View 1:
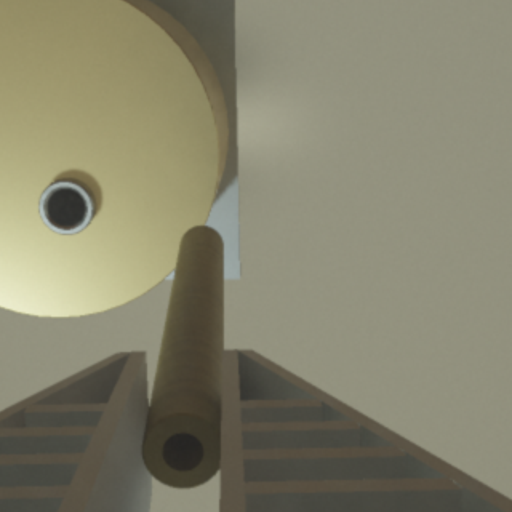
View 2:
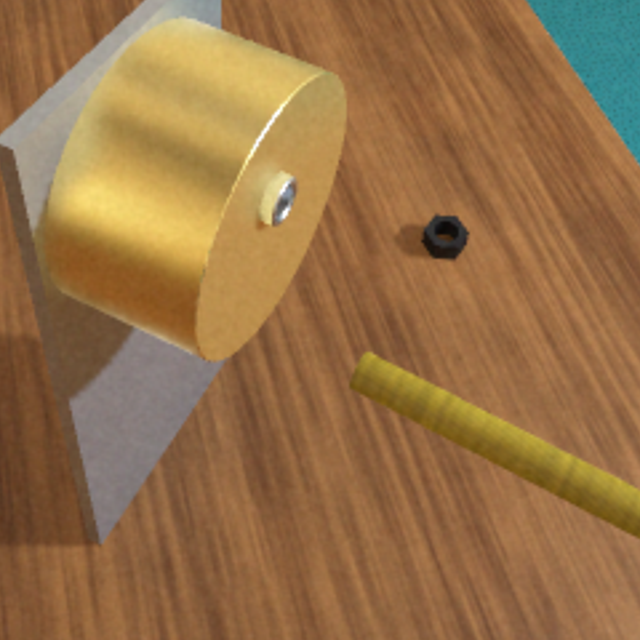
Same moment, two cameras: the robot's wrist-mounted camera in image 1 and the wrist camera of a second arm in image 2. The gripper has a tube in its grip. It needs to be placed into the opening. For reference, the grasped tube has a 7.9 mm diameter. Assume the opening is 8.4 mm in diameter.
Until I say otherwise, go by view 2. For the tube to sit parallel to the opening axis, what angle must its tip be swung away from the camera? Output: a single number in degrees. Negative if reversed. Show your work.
If it were straight, the tube would be seen about 80° from end-on
It's seen about 79° from end-on
Its rear end leans 80 - 79 = 1° toward the camera, so its tip points away from the camera
Answer: -1
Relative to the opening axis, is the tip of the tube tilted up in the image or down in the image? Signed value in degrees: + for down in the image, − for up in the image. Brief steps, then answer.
Tip at [359, 369]
50 mm back along its center line: [593, 490]
If it were straight, that would be at [598, 478]
The difference has a component of 12.9 px down in the image
At about 5.51 px/mm, that's 12.9 / 5.51 = 2.3 mm
Its rear end leans asin(2.3 / 50) = 3° that way, so its tip points up in the image
Answer: -3
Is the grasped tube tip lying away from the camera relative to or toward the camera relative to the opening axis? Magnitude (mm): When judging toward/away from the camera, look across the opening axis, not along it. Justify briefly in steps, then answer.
View 2: tip at [359, 369], opening at [285, 202]
View 1: tip at [201, 246], opening at [65, 208]
Let g be the gap along the axis, d the offset away from view 2's camera, and s the offset downward in view 2
s ≈ 26.0 mm
In view 2 it looks 26.4 mm out along the axis: 0.96 g + 0.29 d - 0.02 s = 26.4
In view 1 it looks 21.5 mm across the axis (down is positive): -0.99 d + 0.13 s = 21.5
Solving: g = 33.6 mm, d = -18.3 mm
Answer: Toward, 18.3 mm
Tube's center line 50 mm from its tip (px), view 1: [193, 338]
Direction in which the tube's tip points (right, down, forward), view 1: [0.00, -0.24, 0.97]
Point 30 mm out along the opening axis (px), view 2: [406, 252]
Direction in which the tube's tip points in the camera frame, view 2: [-0.89, -0.38, 0.26]
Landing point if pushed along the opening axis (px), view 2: [212, 303]
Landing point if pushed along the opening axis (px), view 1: [213, 208]
